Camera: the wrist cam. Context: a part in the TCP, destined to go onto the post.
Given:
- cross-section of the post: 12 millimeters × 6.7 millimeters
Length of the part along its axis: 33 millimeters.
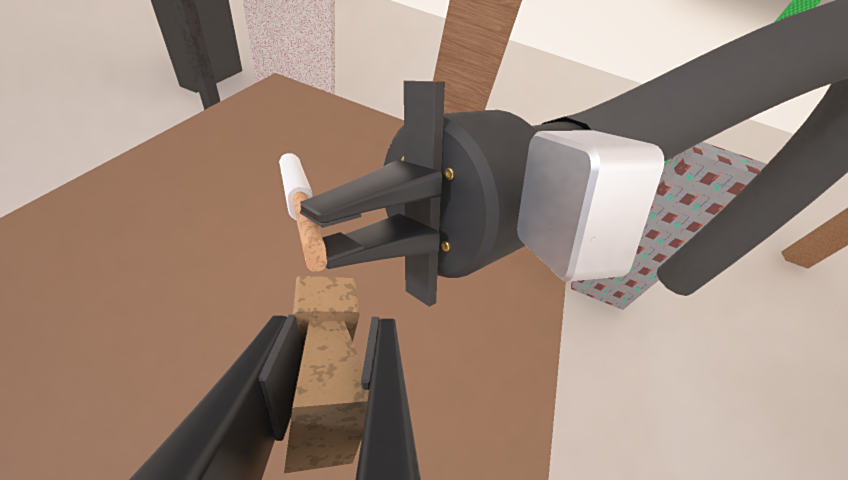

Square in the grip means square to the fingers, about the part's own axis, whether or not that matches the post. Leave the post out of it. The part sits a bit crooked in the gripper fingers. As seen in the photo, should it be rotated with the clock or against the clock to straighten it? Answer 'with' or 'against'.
against

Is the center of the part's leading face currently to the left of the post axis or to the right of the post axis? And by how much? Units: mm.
left, 1.7 mm

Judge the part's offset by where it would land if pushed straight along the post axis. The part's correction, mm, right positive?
1.7 mm

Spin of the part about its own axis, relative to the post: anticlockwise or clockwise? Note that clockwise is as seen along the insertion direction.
clockwise

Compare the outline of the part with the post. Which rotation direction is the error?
Clockwise

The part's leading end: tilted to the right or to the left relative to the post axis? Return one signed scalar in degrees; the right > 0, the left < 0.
8.6

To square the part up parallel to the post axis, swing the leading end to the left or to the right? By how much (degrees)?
left, 8.6°

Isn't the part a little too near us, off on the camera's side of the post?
Yes

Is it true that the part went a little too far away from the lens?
No

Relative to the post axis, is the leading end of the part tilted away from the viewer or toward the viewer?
toward

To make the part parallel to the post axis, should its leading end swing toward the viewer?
no

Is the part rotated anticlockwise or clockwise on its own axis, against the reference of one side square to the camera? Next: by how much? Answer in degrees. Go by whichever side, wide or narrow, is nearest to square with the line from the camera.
clockwise, 7.9°

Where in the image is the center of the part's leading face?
(322, 304)

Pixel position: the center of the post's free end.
(315, 255)

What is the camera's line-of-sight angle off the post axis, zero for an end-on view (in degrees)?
27.0°

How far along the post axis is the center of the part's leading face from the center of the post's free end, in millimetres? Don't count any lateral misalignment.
31.7 mm

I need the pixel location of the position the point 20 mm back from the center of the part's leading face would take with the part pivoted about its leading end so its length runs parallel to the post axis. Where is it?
(335, 359)

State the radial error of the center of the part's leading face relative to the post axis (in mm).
3.1 mm
